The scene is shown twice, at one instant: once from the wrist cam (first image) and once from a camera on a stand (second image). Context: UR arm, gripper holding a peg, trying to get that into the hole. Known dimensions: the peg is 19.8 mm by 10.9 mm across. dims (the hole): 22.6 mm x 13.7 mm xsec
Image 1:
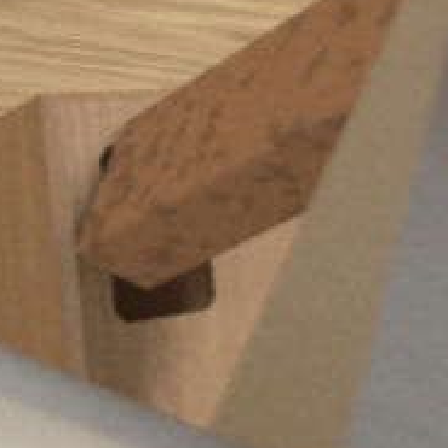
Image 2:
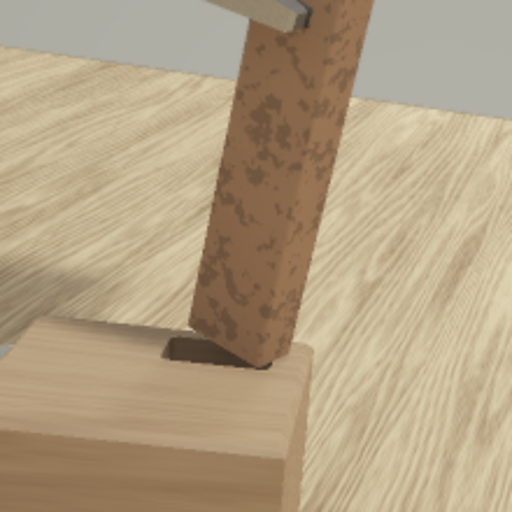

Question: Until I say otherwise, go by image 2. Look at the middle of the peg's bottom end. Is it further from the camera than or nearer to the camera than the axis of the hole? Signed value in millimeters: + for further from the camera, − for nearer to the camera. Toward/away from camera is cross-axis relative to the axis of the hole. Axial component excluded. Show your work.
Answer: Image 2: tip at (238, 339), hole at (219, 353)
Image 1: tip at (138, 202), hole at (158, 228)
Let g be the gap along the axis, d the offset away from image 2's camera, and s the offset to the right in image 2
s ≈ 3.6 mm
In image 2 it looks 3.2 mm out along the axis: 0.93 g + 0.37 d = 3.2
In image 1 it looks -1.4 mm out along the axis: 0.43 g - 0.9 d + 0.05 s = -1.4
Solving: g = 2.3 mm, d = 2.9 mm
Final answer: 2.9
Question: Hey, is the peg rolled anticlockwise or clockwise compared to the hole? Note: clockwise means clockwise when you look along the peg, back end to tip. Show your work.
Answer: Across its tip, its midline runs from (203, 318) to (274, 360)
Matched to the hole, that would run from (191, 327) to (284, 350)
So it's rolled about 31° clockwise
Final answer: clockwise
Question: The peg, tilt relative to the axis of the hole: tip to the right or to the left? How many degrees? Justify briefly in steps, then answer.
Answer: Tip at (238, 339)
50 mm back along its center line: (286, 120)
If it were straight, that would be at (255, 104)
The difference has a component of 31.5 px to the right
At about 5.13 px/mm, that's 31.5 / 5.13 = 6.1 mm
Its back end leans asin(6.1 / 50) = 7° that way, so its tip points to the left
Final answer: left, 7 degrees
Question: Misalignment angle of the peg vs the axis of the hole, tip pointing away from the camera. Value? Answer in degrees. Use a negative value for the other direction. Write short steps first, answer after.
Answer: If it were straight, the peg would be seen about 69° from end-on
It's seen about 60° from end-on
Its back end leans 69 - 60 = 9° nearer to the camera, so its tip points further from the camera
Final answer: 9
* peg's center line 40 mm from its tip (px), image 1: (336, 91)
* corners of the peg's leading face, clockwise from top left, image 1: (126, 118), (196, 157), (151, 291), (73, 253)
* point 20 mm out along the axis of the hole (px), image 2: (226, 261)
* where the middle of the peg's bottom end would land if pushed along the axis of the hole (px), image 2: (237, 349)
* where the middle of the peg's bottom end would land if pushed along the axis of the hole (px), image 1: (130, 205)
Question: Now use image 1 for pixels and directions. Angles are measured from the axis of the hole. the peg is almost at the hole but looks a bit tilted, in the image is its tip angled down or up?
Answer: its tip is angled down.
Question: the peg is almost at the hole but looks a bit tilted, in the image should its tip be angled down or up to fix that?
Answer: its tip should be angled up.
